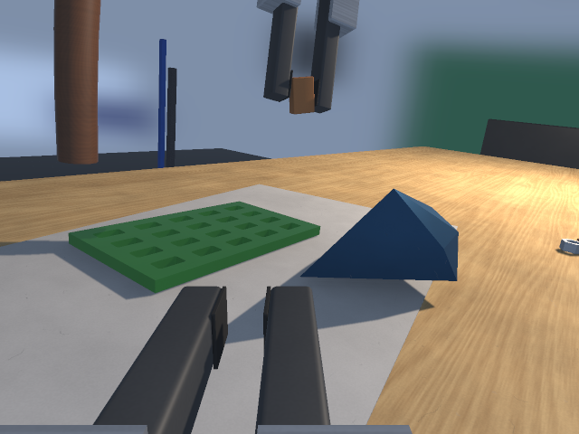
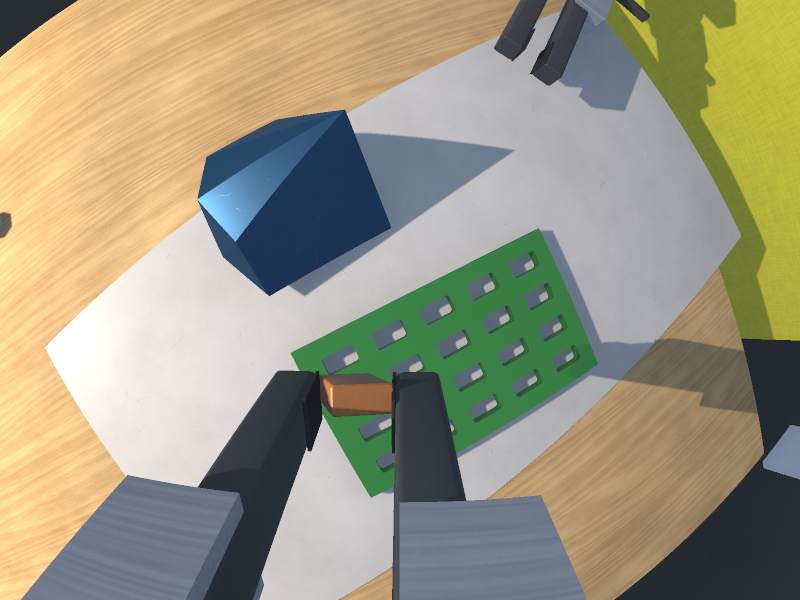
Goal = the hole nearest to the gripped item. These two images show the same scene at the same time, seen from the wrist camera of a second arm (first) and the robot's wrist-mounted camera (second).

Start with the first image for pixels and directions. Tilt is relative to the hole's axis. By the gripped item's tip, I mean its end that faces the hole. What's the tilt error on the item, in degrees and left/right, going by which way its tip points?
8° right
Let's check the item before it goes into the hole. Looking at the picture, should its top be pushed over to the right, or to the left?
Right
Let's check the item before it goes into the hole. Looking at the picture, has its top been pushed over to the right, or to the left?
Left
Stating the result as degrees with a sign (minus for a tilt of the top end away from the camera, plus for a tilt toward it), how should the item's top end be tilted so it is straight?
-6°
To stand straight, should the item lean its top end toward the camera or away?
away
